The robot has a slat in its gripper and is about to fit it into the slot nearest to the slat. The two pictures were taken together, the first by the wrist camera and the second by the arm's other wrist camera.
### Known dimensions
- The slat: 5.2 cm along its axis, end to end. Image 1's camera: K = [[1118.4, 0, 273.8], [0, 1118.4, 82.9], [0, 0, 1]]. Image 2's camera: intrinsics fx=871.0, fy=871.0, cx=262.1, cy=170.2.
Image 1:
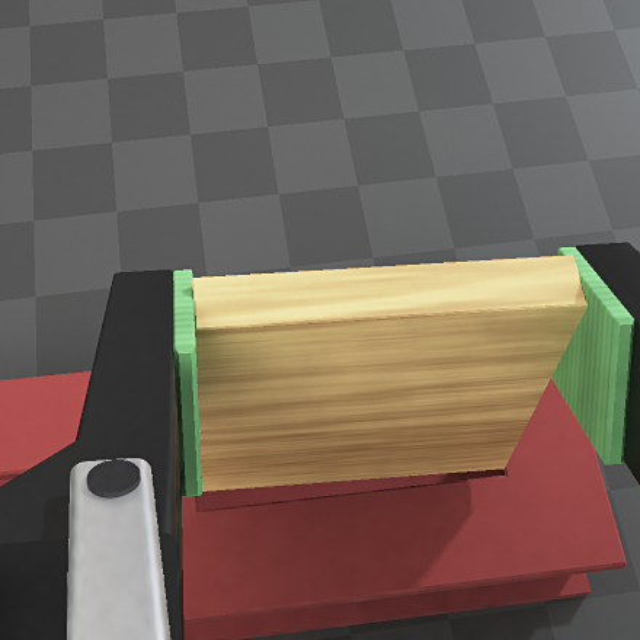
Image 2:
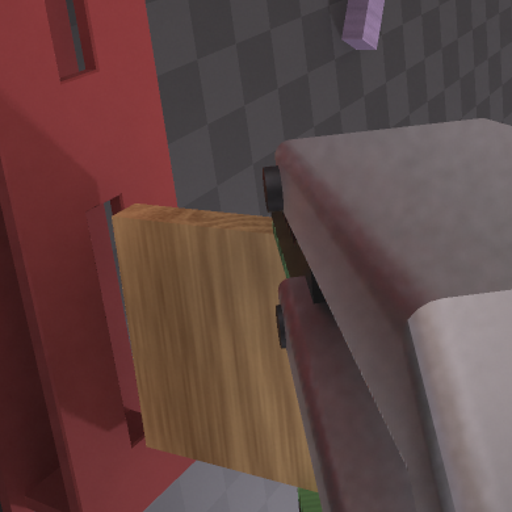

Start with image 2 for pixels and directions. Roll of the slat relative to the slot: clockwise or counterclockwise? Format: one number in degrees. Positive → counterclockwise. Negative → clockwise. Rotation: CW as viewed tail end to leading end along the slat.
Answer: -2

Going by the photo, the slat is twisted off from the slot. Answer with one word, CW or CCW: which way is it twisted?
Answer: CW

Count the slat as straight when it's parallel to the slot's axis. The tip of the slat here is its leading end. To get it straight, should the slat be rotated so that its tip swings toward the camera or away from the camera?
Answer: Away from the camera

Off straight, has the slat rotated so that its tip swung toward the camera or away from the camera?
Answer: Toward the camera
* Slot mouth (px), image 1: (349, 463)
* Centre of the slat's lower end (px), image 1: (352, 458)
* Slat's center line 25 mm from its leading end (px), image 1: (367, 389)
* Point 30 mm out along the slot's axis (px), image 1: (368, 398)
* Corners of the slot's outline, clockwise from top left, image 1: (194, 453), (492, 420), (505, 474), (198, 509)
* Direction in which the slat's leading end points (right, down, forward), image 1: [-0.03, 0.64, 0.77]
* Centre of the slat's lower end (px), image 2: (140, 327)
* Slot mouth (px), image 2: (126, 323)
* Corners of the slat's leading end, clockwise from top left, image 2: (110, 216), (134, 203), (166, 426), (145, 446)
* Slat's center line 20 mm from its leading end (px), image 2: (232, 345)
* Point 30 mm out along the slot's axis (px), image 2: (259, 355)
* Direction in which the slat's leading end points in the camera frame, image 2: [-0.87, -0.06, 0.48]
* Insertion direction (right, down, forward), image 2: [-0.83, -0.08, 0.55]
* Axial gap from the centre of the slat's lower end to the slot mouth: 3.5 mm
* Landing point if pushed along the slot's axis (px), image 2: (126, 324)
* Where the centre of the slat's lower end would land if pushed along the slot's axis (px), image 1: (350, 464)
